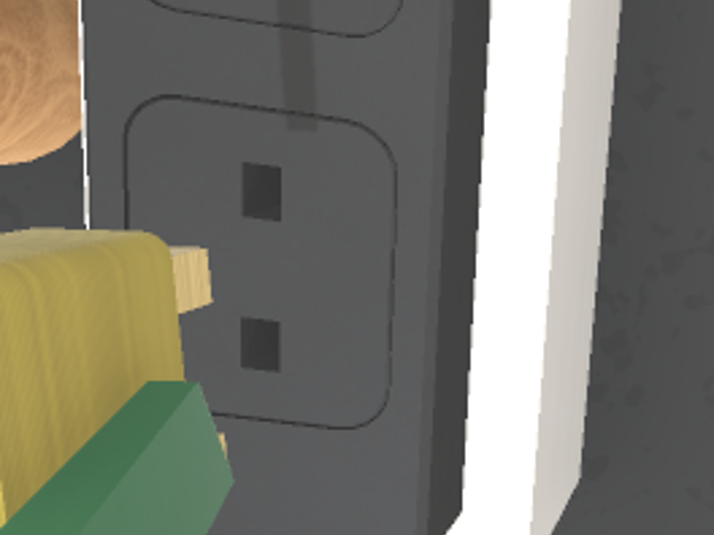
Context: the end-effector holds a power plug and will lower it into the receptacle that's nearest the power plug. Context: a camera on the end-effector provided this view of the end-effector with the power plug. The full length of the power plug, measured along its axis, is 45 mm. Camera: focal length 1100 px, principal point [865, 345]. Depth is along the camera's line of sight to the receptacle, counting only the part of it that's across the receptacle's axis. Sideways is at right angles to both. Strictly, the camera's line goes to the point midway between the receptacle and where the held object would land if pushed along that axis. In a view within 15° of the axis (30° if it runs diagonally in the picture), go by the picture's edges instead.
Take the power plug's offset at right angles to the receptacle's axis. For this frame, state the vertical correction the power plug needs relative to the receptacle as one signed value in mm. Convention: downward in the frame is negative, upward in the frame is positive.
+7.7 mm
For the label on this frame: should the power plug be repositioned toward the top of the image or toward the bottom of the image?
Top
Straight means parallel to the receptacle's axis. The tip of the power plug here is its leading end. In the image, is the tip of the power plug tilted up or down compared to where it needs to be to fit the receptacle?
down
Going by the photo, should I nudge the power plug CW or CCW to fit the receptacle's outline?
Nudge it 6° CW.
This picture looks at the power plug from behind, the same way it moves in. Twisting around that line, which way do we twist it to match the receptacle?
Clockwise.
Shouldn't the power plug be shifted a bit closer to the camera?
No
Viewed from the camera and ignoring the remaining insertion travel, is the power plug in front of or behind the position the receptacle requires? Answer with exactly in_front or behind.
in_front
